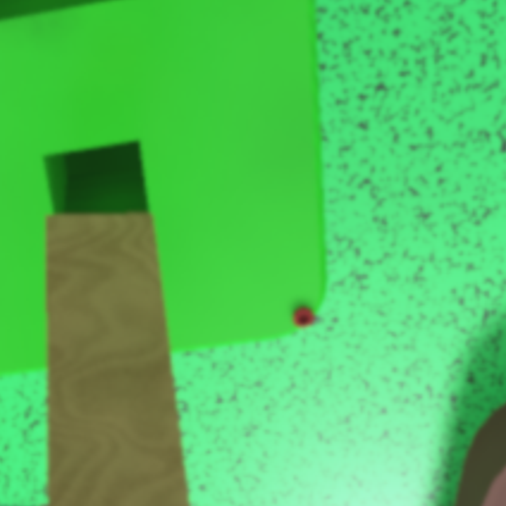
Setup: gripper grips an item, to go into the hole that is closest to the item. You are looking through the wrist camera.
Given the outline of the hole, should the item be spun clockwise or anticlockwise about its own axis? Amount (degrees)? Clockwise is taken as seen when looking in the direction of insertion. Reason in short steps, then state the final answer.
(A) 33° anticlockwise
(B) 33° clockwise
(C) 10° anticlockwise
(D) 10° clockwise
Across its tip, its midline runs from (45, 263) to (150, 262)
Matched to the hole, that would run from (46, 271) to (150, 253)
So it's rolled about 10° clockwise
Answer: C
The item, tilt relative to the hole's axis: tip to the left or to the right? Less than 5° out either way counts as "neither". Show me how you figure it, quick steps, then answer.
Tip at (98, 262)
50 mm back along its center line: (109, 438)
If it were straight, that would be at (90, 415)
The difference has a component of 20.5 px to the right
At about 6.77 px/mm, that's 20.5 / 6.77 = 3.0 mm
Its tail end leans asin(3.0 / 50) = 3° that way, so its tip points to the left
Answer: neither
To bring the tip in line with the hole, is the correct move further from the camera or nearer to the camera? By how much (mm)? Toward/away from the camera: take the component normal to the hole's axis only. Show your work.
Tip at (98, 262), hole at (98, 194)
Gap along the axis ≈ 31.2 mm
Pushed straight in, it lands at (101, 191)
Its miss has a component of 3.5 px nearer to the camera
Scale that way ≈ 4.95 px/mm
Offset = 3.5 / 4.95 = 0.7 mm
Answer: 0.7 mm further
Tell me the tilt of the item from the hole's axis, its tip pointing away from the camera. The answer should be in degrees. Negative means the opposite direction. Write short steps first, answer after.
If it were straight, the item would be seen about 26° from end-on
It's seen about 30° from end-on
Its tail end leans 30 - 26 = 4° further from the camera, so its tip points nearer to the camera
Answer: -4
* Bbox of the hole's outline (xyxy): [42, 139, 152, 247]
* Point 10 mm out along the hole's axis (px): (97, 216)
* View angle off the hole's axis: 23°
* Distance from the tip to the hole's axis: 0.9 mm
